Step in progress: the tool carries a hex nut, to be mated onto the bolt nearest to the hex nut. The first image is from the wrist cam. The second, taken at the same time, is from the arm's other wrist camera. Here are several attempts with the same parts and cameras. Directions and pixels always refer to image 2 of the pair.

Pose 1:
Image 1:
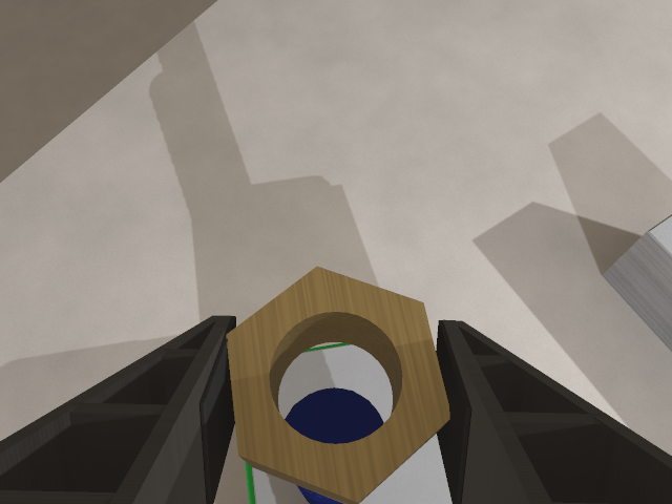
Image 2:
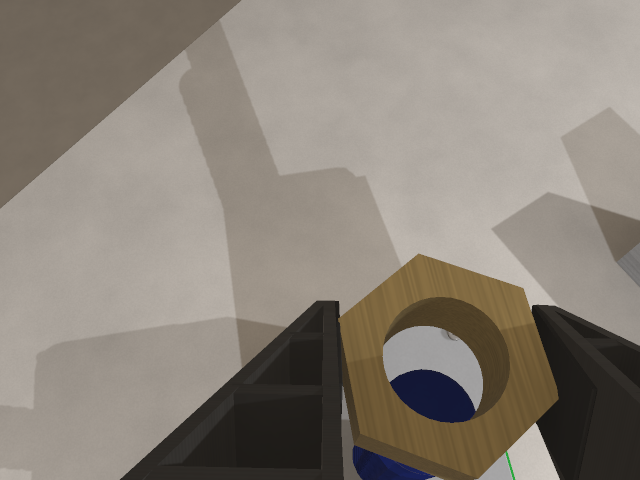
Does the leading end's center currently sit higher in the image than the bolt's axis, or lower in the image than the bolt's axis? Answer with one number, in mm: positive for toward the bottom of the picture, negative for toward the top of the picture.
-7
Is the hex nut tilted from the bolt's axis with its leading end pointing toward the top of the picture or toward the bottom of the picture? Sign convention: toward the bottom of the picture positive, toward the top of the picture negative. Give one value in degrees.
-0.1
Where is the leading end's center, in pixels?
(428, 378)

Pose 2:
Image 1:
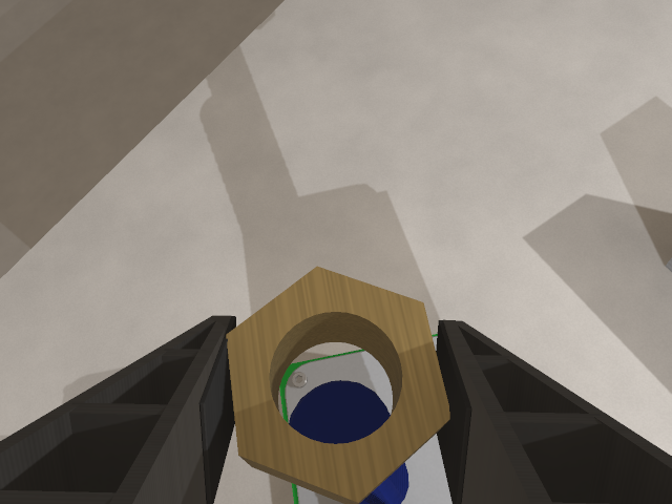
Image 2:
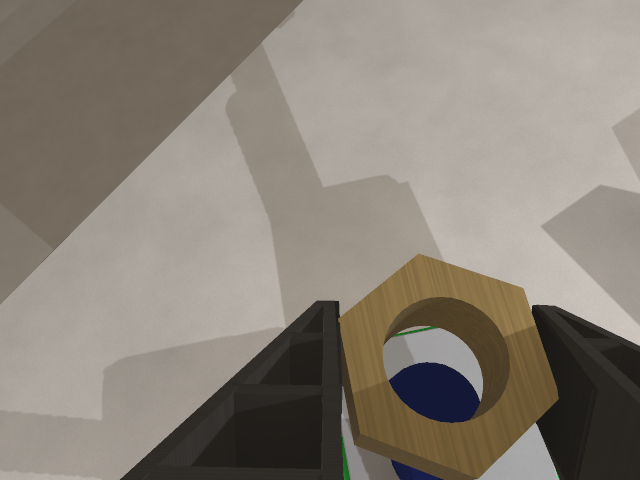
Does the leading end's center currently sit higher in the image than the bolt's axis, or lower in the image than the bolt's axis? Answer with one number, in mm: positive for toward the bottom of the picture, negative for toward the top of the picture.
-5
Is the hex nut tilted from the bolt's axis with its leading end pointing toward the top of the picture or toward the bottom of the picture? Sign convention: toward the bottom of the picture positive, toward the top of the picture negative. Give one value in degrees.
-1.5
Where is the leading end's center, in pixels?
(428, 378)

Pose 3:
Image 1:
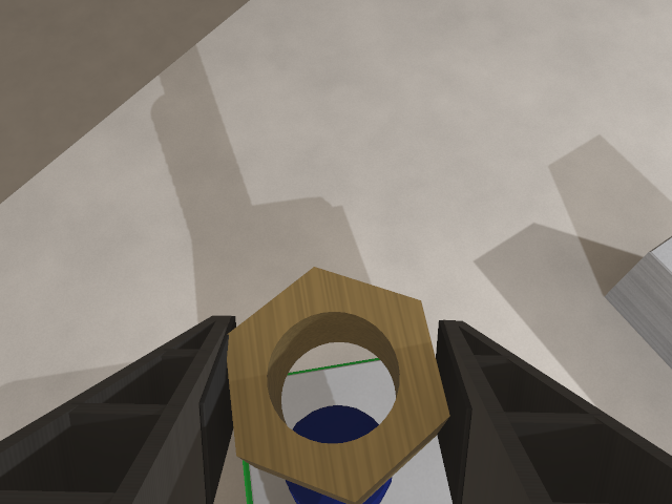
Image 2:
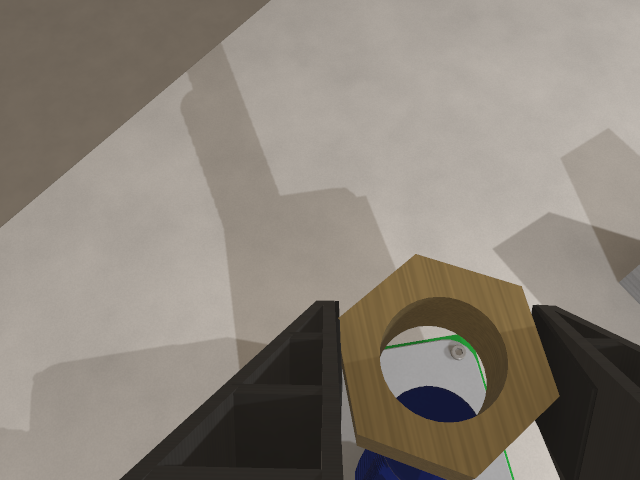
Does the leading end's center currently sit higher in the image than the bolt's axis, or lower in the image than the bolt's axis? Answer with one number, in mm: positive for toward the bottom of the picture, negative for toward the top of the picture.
-10
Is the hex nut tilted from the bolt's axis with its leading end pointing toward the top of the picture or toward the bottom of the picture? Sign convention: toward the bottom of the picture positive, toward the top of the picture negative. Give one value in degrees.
-2.2
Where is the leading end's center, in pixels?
(430, 378)

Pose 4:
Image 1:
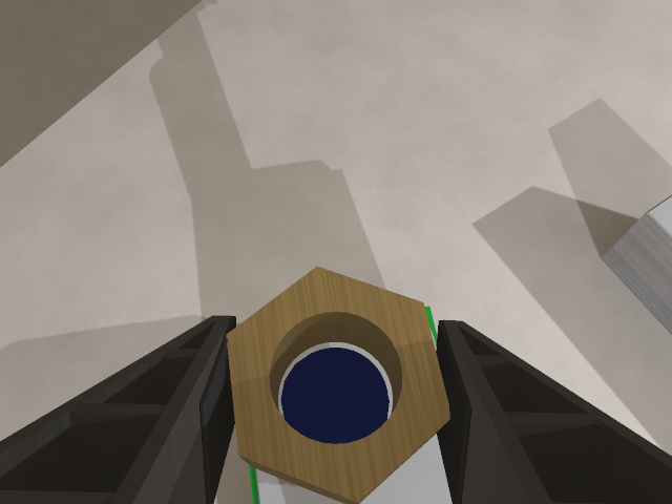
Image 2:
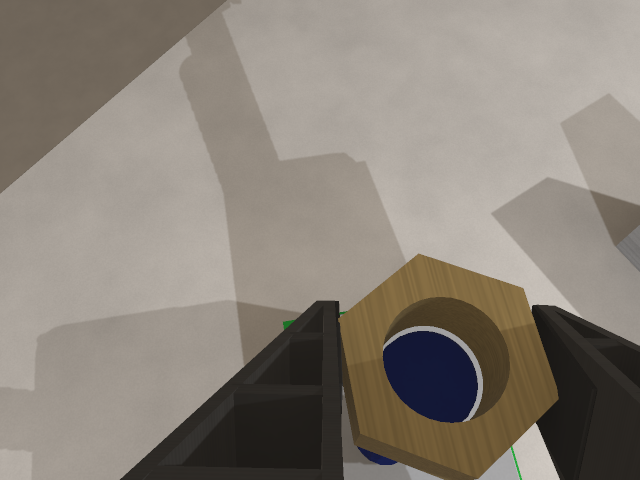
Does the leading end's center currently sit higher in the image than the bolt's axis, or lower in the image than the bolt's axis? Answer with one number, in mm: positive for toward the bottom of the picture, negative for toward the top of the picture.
0
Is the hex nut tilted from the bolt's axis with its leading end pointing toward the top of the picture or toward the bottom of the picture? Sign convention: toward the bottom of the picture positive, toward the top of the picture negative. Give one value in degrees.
0.0
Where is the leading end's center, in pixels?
(428, 378)

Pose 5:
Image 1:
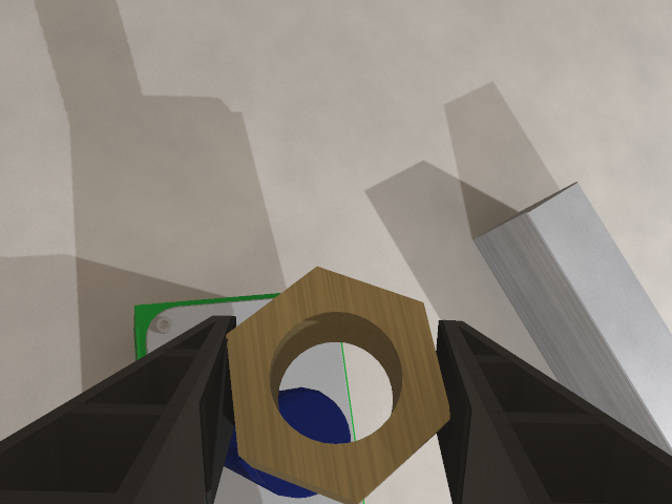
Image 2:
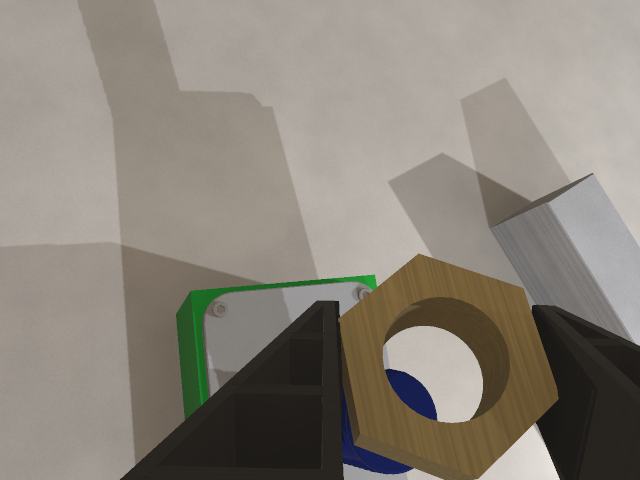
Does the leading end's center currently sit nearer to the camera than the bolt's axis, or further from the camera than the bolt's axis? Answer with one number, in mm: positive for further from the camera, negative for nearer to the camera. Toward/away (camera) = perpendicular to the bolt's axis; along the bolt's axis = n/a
4
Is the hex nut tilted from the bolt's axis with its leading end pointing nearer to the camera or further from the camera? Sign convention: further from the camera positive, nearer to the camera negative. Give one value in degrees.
17.6
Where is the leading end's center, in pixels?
(428, 378)
